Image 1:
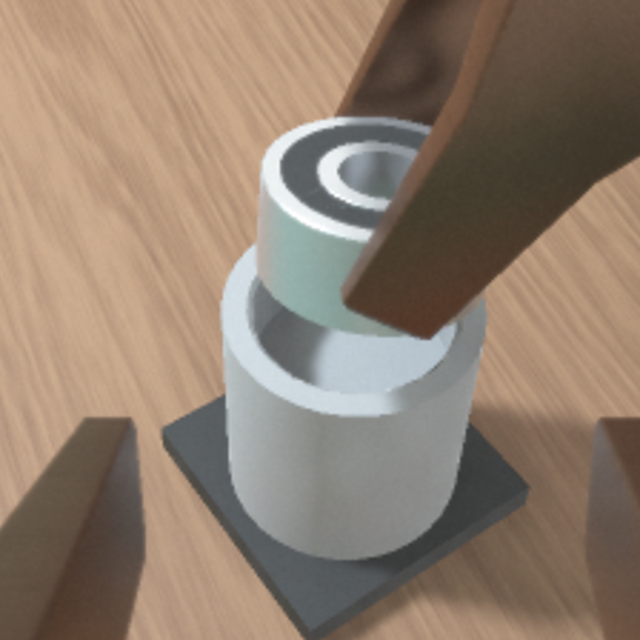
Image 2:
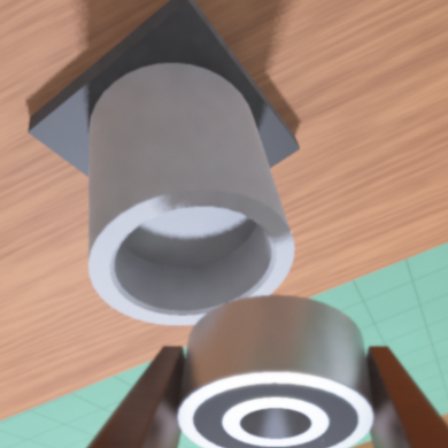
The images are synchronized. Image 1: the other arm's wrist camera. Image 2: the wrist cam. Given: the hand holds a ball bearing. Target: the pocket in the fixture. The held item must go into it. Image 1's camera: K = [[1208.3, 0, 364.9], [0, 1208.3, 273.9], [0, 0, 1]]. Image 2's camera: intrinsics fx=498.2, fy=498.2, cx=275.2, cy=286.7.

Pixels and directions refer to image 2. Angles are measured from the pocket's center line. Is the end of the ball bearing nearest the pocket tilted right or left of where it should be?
right
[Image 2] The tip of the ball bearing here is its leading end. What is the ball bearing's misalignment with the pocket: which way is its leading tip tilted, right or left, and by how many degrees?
Right, 12 degrees
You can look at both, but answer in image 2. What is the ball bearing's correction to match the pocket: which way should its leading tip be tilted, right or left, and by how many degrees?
Left, 12 degrees
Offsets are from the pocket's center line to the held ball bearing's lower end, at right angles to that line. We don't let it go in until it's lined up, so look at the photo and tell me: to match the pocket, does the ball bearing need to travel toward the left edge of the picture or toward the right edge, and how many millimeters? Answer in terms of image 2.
Toward the left edge, 14.5 mm
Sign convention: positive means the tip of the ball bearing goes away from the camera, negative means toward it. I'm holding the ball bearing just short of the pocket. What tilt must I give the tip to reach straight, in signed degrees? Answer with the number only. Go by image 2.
-5
